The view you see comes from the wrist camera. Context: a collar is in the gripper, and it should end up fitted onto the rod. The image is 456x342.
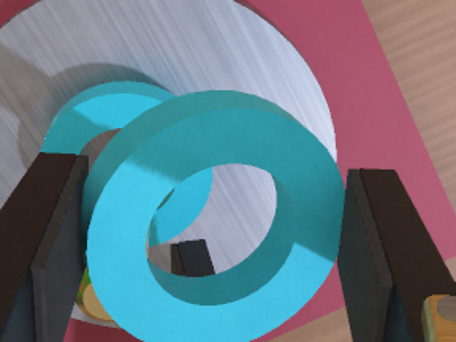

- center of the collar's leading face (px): (206, 211)
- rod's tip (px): (108, 298)
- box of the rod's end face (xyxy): [83, 277, 133, 319]
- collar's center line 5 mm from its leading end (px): (215, 225)
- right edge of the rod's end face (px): (133, 299)
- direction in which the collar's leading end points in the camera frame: [-0.35, -0.38, 0.85]
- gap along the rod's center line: 10.7 mm
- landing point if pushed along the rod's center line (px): (205, 183)
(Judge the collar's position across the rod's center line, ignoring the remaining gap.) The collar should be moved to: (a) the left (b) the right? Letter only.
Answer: a
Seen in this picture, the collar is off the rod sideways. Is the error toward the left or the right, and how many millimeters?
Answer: Toward the right, 16.3 mm
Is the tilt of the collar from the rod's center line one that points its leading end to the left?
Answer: yes
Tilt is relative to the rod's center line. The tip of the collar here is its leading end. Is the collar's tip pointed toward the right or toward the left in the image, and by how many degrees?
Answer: Toward the left, 15°
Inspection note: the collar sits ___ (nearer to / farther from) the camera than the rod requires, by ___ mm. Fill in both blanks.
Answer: Nearer to, 25.2 mm
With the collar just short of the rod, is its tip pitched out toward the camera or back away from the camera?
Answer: Back away from the camera
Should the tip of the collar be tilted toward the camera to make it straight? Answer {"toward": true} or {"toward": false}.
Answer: {"toward": true}
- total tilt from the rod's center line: 15°
